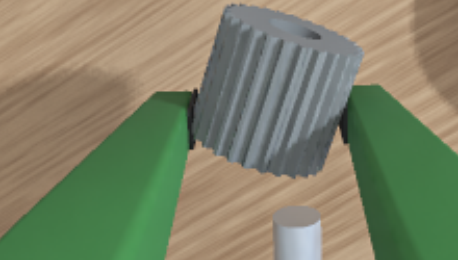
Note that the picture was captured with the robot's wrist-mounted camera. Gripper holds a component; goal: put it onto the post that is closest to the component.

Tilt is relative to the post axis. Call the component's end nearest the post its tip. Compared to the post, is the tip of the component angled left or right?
Left.

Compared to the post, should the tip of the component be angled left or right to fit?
Right.

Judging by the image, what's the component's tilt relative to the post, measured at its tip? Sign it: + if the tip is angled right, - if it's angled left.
-20°

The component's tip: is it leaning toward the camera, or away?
toward

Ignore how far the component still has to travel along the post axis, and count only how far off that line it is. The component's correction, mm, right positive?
7.1 mm

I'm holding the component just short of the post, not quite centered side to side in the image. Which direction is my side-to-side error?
Leftward.

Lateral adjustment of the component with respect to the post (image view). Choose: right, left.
Right
